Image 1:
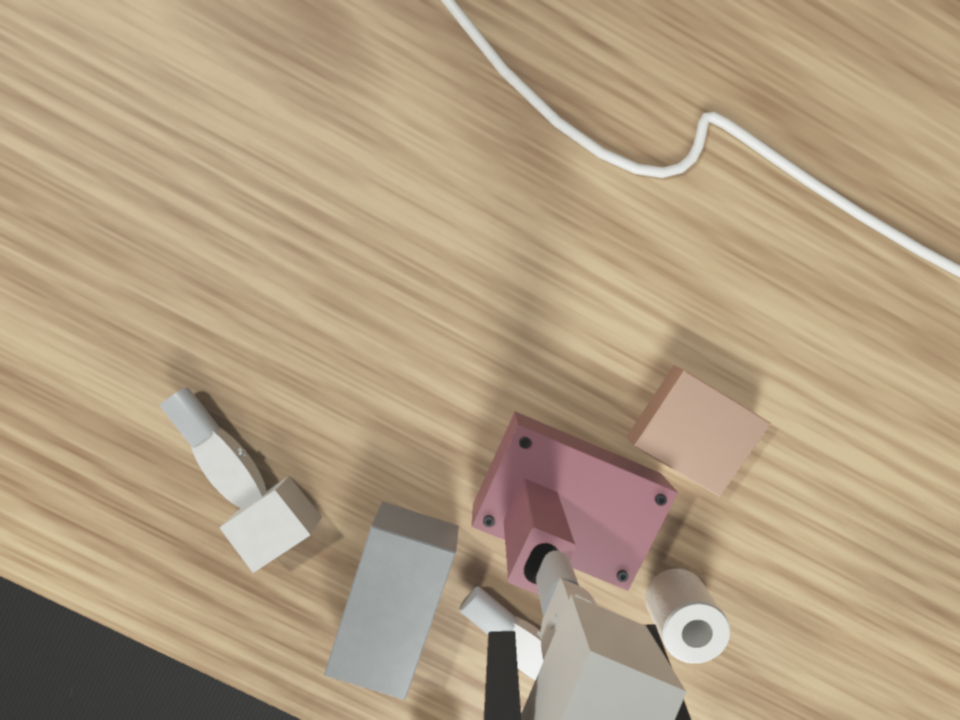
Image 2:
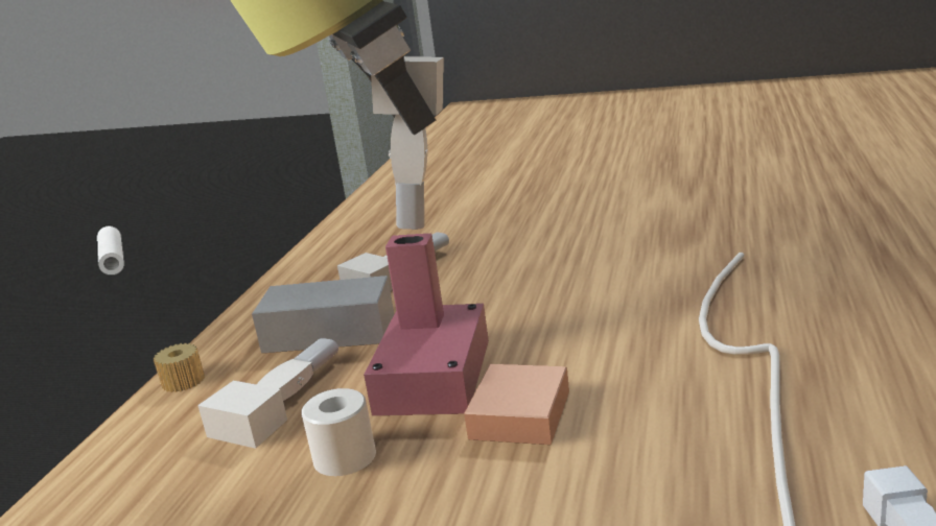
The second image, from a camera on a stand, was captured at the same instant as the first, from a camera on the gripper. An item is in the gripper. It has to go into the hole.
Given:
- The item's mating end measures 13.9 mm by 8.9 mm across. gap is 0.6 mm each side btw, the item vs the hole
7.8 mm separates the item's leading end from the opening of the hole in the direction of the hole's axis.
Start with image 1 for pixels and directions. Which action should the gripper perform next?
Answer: Tilt the item's tail end 8° further from the camera, pivoting on its tip. Shift the item 3.1 mm to the left and 1.0 mm further from the camera. Then slide it straight in.
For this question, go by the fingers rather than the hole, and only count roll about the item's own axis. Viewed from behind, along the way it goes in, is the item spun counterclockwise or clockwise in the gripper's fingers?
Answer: clockwise
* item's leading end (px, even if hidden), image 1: (553, 571)
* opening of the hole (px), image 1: (541, 563)
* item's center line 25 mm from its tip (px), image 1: (563, 606)
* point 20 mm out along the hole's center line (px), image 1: (548, 597)
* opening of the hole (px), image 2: (408, 240)
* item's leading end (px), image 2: (410, 226)
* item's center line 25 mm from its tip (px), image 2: (409, 177)
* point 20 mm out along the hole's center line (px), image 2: (402, 202)
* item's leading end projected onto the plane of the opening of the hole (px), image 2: (413, 241)
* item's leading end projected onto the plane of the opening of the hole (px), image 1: (550, 559)
